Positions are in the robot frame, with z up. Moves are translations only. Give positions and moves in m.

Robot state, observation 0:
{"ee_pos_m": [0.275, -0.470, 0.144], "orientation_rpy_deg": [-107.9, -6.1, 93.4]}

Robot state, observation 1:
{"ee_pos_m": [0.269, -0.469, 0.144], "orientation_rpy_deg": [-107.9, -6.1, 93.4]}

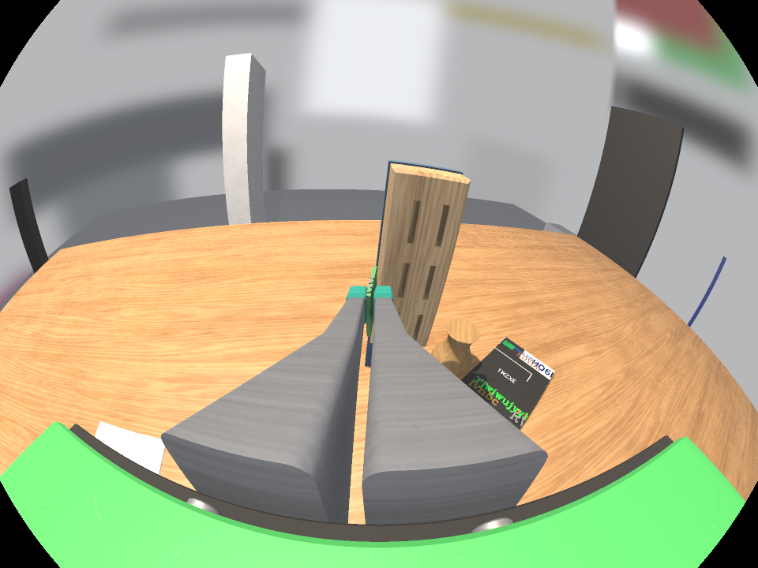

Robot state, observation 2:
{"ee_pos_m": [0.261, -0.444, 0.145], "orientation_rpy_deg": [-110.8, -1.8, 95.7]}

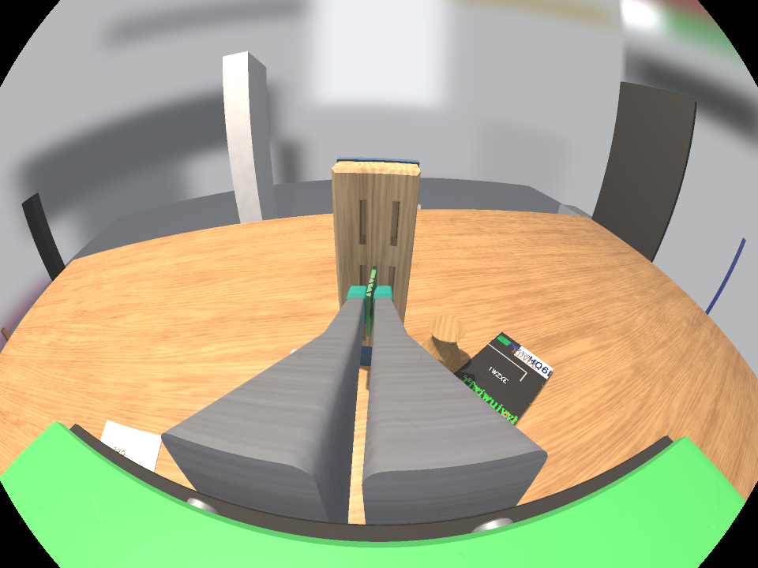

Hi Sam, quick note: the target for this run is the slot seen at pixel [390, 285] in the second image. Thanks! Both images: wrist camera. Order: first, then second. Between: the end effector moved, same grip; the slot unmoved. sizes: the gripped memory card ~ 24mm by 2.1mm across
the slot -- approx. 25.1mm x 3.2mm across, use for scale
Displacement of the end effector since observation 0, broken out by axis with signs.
[-0.014, 0.026, 0.001]

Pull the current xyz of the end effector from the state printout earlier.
[0.261, -0.444, 0.145]

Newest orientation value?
[-110.8, -1.8, 95.7]
